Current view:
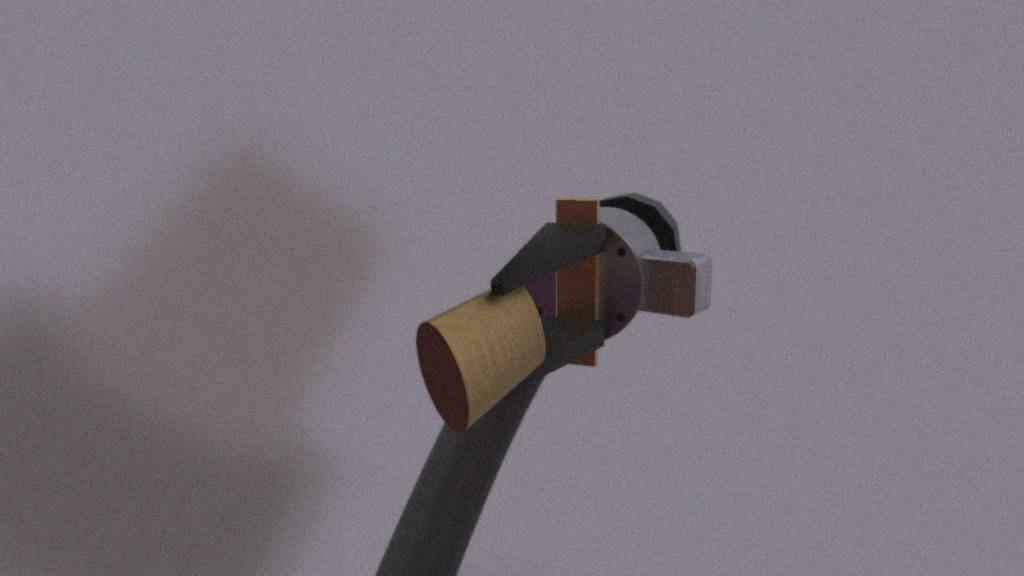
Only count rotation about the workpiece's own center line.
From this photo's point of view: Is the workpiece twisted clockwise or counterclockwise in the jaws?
Counterclockwise

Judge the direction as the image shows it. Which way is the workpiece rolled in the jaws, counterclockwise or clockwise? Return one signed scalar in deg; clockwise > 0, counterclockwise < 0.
-19

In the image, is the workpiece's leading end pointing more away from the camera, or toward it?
Toward

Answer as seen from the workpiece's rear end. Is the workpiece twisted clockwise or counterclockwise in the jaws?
Clockwise
